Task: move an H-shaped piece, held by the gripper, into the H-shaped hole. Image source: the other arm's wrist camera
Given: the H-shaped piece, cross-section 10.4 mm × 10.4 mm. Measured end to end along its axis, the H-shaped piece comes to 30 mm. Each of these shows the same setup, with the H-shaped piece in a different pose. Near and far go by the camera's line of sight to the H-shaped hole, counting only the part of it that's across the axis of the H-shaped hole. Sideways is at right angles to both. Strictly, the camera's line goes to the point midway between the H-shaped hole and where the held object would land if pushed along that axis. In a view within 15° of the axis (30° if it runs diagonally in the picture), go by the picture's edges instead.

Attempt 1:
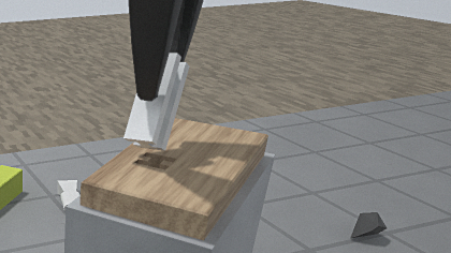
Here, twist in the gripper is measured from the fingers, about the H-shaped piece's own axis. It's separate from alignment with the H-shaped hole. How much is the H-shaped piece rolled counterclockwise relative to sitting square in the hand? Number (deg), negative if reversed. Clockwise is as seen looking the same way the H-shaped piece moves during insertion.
-15

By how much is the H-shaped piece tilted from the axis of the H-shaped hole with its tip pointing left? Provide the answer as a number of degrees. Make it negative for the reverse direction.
9

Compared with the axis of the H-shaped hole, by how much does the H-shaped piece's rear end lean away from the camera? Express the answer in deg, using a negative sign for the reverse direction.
33

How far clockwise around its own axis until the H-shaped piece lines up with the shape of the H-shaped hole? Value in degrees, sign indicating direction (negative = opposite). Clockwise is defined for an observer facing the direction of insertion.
-10

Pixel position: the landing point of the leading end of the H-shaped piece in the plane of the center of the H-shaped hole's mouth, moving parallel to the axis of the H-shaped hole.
[142, 160]

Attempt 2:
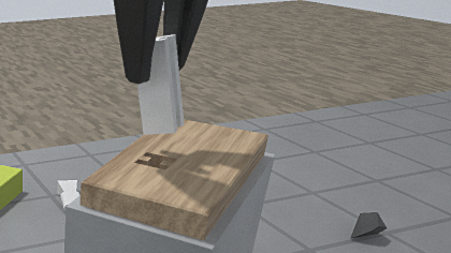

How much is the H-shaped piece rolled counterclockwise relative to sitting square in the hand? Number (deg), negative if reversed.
15

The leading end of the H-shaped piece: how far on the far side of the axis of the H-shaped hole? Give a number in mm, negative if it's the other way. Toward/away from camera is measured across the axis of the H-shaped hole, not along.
6

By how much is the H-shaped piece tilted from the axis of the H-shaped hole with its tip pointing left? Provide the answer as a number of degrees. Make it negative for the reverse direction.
-13

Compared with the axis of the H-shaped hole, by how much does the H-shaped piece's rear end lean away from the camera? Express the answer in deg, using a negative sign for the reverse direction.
5

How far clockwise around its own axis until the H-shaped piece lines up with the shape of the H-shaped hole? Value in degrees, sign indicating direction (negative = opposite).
2

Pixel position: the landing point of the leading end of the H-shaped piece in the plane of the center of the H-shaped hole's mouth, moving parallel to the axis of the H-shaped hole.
[160, 154]

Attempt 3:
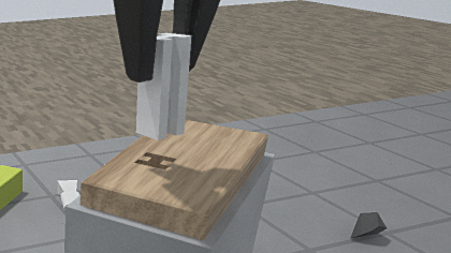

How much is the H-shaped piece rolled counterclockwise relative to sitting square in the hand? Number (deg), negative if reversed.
-4

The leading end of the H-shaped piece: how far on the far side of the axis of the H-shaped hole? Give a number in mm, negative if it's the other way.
-5

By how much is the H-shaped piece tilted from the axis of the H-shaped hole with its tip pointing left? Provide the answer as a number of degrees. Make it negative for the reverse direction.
-4

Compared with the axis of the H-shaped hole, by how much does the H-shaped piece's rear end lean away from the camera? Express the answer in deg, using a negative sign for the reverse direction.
2

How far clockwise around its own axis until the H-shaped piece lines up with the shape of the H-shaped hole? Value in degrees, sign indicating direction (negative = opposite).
-27

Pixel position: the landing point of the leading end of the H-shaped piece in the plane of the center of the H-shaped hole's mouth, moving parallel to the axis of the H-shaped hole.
[155, 167]

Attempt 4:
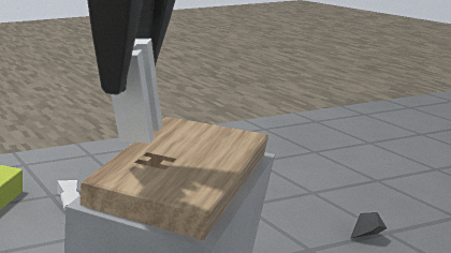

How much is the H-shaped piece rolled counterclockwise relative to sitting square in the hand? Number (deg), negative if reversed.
-1

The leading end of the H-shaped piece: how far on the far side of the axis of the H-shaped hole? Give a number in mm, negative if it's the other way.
-4

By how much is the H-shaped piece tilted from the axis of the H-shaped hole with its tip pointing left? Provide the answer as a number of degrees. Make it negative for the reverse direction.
-12

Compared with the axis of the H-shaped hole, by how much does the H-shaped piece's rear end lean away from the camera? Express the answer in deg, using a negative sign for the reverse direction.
-12

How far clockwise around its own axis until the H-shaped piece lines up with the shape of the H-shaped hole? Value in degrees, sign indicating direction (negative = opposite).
0

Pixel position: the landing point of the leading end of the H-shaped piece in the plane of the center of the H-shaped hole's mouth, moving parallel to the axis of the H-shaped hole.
[138, 163]

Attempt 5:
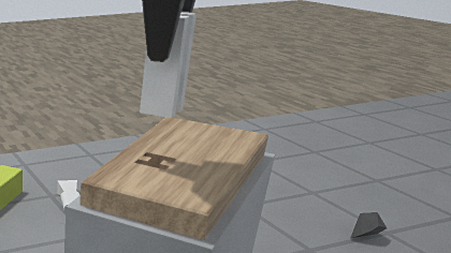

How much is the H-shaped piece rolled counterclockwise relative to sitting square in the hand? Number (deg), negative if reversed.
-8

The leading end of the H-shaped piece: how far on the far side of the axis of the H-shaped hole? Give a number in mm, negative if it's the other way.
0

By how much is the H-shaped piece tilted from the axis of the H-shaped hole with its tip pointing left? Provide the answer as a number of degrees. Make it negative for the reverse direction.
0

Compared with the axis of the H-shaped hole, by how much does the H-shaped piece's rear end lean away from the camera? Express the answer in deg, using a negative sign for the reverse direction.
1

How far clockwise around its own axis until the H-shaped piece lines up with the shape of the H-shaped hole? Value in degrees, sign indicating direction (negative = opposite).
0

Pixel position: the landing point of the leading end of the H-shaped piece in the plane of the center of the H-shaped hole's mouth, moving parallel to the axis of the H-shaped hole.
[155, 160]

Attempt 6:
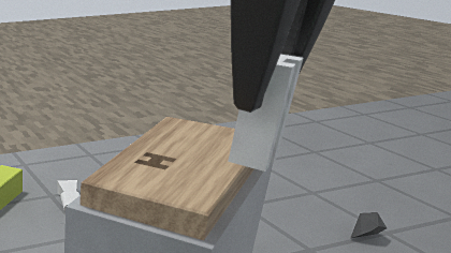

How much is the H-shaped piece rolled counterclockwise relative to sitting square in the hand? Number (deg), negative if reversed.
8

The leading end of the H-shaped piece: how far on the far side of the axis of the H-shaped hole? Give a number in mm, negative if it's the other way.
-12

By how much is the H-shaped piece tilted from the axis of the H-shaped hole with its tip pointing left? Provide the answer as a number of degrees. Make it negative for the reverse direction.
1

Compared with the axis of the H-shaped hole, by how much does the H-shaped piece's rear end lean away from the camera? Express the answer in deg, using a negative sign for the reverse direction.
-3

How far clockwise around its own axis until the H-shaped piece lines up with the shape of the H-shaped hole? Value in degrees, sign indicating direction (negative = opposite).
-4

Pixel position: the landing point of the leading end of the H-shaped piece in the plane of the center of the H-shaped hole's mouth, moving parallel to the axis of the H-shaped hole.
[246, 187]
